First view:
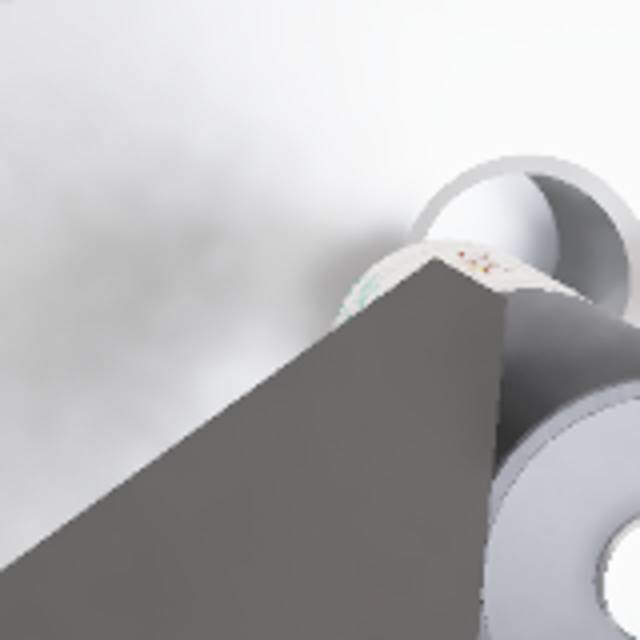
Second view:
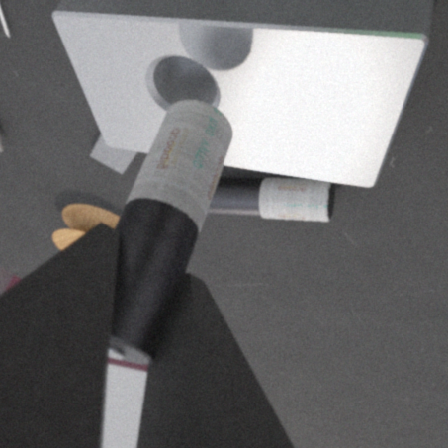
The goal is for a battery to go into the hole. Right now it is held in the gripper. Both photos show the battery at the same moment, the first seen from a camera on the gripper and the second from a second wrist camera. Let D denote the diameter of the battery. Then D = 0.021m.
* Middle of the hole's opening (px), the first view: (529, 284)
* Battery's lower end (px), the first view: (449, 356)
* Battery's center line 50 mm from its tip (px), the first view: (576, 486)
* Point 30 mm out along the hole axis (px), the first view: (601, 329)
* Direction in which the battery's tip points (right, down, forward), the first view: [-0.32, -0.20, 0.93]
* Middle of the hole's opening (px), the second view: (182, 89)
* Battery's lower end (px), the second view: (199, 127)
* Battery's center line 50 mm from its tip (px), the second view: (140, 273)
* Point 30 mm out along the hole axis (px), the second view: (151, 161)
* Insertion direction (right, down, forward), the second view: [0.31, -0.86, 0.40]
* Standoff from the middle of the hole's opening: 16.6 mm
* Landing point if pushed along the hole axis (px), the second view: (215, 87)
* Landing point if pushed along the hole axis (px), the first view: (422, 329)
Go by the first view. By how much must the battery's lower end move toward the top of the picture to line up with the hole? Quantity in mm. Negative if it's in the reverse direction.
3.9
